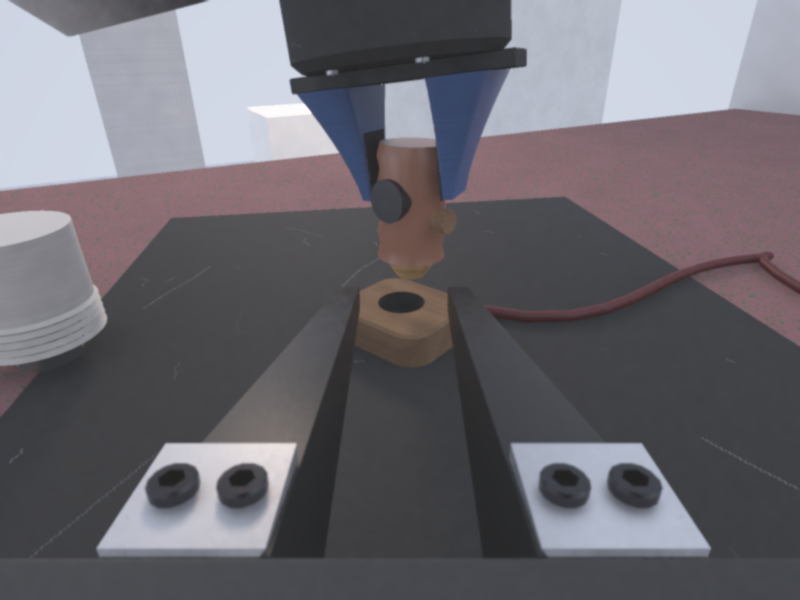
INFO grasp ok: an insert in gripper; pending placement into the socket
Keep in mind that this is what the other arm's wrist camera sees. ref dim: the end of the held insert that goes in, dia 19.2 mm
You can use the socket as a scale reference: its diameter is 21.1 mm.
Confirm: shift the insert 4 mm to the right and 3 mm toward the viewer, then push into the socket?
Not yet. That move goes the wrong way. Move the insert 4 mm to the left and 3 mm toward the viewer. Then push it straight in.
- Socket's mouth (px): (401, 302)
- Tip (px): (410, 274)
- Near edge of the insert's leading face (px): (410, 279)
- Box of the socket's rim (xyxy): [378, 291, 424, 313]
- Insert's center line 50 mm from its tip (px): (412, 158)
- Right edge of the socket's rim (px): (424, 301)
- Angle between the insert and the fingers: 7.3 deg
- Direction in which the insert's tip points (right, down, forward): [-0.01, 0.90, 0.43]
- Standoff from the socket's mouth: 12 mm
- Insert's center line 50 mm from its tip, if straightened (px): (409, 159)
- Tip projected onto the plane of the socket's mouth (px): (410, 299)
